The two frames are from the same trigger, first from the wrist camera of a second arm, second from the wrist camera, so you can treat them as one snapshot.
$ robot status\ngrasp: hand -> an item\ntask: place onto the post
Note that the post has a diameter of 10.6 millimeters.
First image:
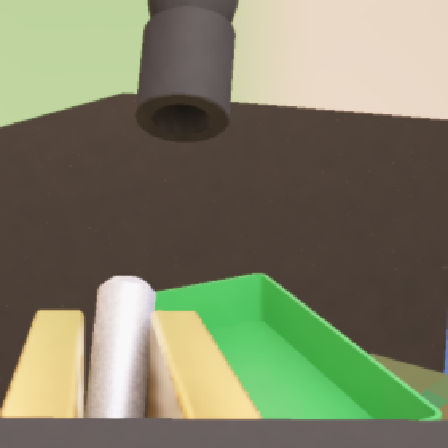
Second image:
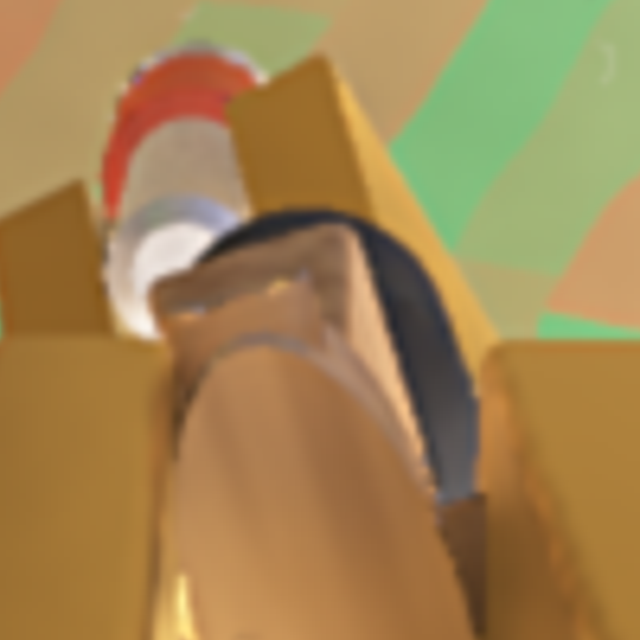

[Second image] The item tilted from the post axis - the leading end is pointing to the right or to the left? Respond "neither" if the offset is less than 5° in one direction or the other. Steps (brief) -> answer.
Leading end at (306, 353)
50 mm back along its center line: (323, 529)
If it were straight, that would be at (323, 529)
The difference has a component of 0.0 px to the right
At about 21.07 px/mm, that's 0.0 / 21.07 = 0.0 mm
Its tail end leans asin(0.0 / 50) = 0° that way
=> neither
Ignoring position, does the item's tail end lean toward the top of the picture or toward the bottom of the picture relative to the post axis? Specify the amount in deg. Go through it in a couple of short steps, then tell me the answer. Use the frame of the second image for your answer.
Leading end at (306, 353)
50 mm back along its center line: (323, 529)
If it were straight, that would be at (323, 529)
The difference has a component of 0.0 px toward the bottom of the picture
At about 20.6 px/mm, that's 0.0 / 20.6 = 0.0 mm
Its tail end leans asin(0.0 / 50) = 0° that way
=> 0°
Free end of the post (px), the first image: (127, 282)
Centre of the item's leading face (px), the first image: (181, 120)
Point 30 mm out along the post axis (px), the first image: (142, 136)
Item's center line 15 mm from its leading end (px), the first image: (188, 49)
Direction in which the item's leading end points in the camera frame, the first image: [-0.10, 0.96, -0.24]
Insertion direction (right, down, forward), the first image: [-0.10, 0.96, -0.24]
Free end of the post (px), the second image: (182, 275)
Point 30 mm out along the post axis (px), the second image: (175, 347)
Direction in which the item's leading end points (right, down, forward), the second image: [0.00, -0.24, 0.97]
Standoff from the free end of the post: 32.0 mm
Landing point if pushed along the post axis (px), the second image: (299, 275)
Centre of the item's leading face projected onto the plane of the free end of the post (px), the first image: (167, 279)
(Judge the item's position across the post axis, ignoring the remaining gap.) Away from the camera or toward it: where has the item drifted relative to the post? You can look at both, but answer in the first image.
Toward it
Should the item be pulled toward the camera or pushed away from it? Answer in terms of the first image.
pushed
